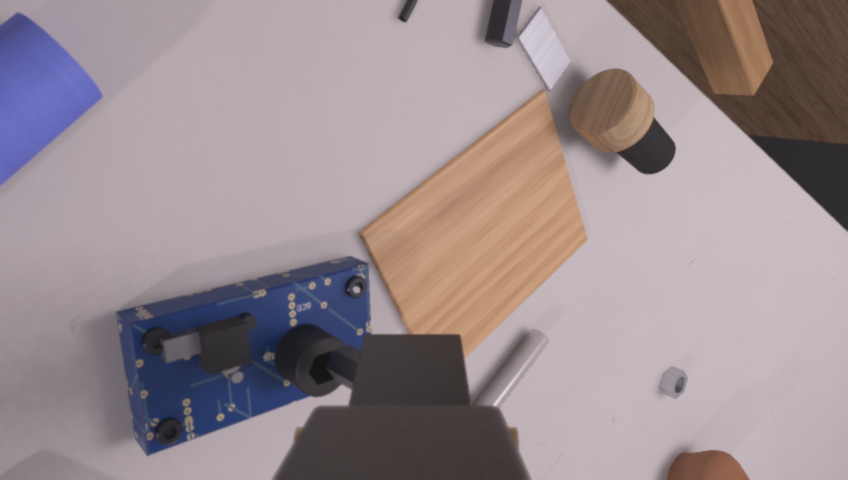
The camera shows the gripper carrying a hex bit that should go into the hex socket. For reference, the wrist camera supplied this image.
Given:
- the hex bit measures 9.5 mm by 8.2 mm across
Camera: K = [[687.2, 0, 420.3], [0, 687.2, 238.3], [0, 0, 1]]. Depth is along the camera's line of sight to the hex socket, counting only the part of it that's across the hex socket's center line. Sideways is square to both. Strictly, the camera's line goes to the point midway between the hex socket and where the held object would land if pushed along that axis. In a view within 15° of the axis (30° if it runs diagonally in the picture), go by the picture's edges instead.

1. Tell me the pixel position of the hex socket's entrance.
(324, 367)
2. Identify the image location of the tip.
(342, 362)
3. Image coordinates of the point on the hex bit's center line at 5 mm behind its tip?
(352, 368)
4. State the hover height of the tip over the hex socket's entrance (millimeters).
8.9
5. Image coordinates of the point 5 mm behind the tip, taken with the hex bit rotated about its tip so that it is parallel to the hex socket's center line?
(353, 369)
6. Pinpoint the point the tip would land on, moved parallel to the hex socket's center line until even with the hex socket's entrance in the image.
(323, 350)
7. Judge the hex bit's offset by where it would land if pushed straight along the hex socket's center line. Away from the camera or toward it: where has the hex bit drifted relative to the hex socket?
Toward it
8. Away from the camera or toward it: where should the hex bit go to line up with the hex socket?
Away from it
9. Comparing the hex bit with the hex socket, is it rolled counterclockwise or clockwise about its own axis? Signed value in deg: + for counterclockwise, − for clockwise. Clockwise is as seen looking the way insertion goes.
-1.4
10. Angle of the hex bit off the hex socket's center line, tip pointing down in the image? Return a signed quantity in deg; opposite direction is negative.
2.4
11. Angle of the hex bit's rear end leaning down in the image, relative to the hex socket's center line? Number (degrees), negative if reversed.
-2.4
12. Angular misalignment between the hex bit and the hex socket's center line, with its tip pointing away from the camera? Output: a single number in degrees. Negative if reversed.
3.5
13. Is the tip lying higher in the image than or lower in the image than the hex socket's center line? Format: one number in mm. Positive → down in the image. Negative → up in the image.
-3.6
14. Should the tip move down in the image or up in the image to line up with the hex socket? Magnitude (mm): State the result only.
3.6 mm down
